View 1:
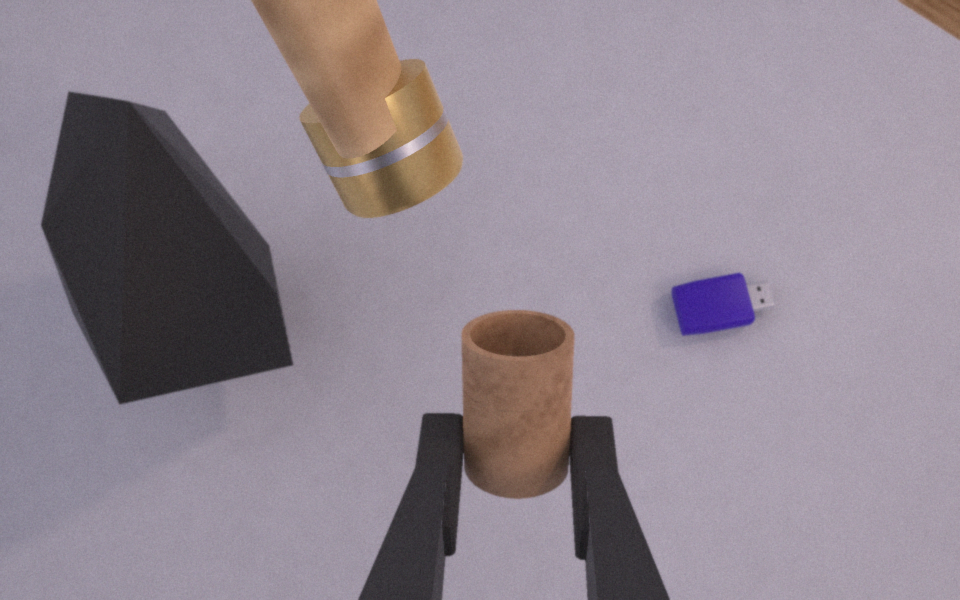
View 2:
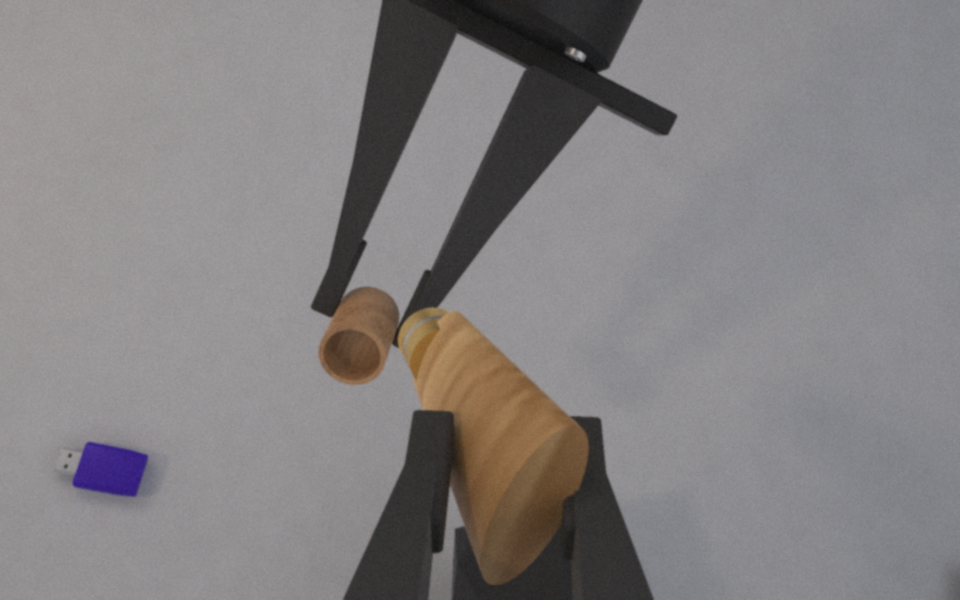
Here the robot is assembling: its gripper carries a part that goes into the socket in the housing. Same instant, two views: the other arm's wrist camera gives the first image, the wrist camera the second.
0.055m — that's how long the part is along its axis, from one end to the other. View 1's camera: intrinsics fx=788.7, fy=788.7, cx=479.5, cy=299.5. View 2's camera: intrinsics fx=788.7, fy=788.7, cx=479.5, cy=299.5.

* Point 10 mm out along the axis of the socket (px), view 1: (518, 271)
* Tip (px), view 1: (405, 184)
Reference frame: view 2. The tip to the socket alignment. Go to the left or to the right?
Left
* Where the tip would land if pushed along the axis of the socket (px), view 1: (418, 448)
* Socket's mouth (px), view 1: (517, 333)
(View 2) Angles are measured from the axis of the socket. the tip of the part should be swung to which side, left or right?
right
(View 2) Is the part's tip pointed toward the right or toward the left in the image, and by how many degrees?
Toward the left, 20.6°
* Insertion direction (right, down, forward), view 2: [0.05, -0.41, 0.91]
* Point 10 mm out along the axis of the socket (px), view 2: (343, 375)
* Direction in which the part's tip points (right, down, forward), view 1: [0.35, 0.79, 0.50]
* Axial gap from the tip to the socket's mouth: 31.3 mm
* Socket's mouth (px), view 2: (352, 355)
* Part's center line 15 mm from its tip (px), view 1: (338, 39)
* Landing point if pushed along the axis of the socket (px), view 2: (443, 275)
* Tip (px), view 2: (428, 335)
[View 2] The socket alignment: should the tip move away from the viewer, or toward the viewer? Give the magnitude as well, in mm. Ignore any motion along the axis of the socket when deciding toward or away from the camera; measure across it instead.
Away, 28.2 mm
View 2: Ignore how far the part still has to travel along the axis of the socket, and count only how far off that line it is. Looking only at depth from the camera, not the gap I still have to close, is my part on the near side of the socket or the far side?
It's on the near side.
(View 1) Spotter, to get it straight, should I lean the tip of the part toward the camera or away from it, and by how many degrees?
Toward the camera, 7.9°
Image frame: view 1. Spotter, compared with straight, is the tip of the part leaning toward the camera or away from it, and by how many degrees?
Away from the camera, 7.9°
